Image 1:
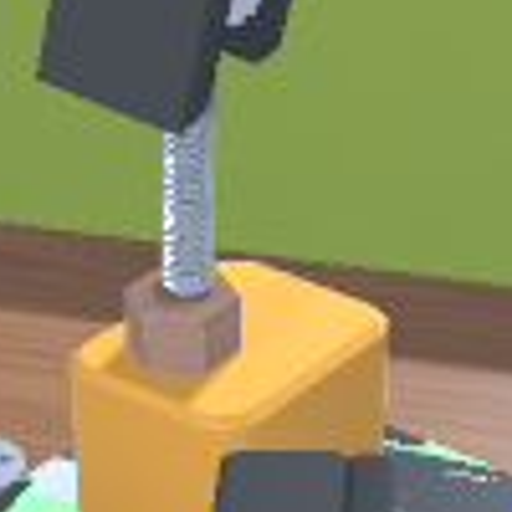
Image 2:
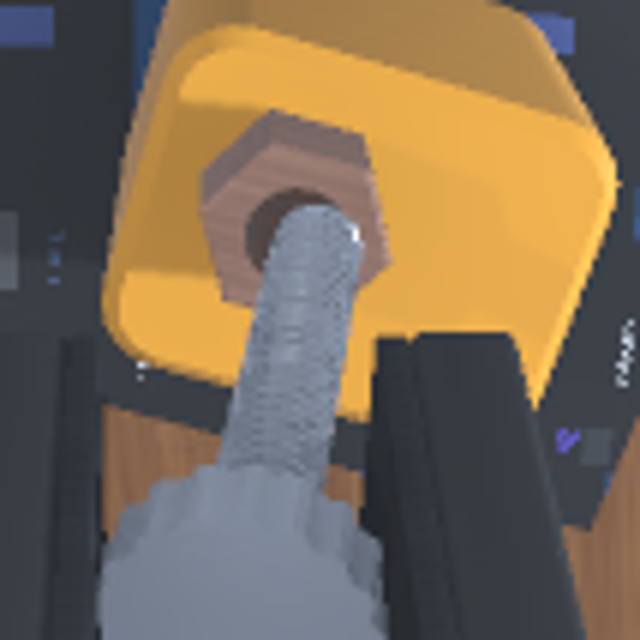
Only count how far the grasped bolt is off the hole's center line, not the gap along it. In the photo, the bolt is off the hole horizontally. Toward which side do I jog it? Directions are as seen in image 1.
The left side

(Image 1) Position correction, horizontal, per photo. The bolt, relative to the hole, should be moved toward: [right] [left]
Left

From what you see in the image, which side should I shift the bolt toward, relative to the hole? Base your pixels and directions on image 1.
The left

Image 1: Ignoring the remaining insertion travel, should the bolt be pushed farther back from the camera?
No.

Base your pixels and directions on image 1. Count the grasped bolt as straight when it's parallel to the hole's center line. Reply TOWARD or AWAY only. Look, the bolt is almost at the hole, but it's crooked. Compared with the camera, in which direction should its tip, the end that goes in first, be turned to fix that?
TOWARD
